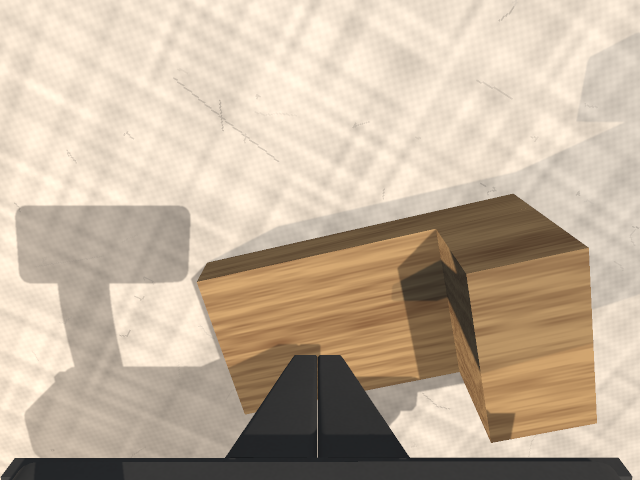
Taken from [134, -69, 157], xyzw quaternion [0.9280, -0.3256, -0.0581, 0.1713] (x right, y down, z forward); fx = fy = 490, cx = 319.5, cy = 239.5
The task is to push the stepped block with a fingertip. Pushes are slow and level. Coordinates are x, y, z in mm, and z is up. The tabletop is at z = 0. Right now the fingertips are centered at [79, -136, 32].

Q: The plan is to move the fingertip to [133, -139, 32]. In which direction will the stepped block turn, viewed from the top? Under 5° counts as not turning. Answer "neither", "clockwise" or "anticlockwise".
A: clockwise

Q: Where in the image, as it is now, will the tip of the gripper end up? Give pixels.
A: [473, 265]

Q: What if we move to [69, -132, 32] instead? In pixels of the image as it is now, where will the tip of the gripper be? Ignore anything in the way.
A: [279, 370]

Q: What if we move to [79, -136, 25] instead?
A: [317, 347]

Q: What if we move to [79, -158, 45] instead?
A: [363, 436]
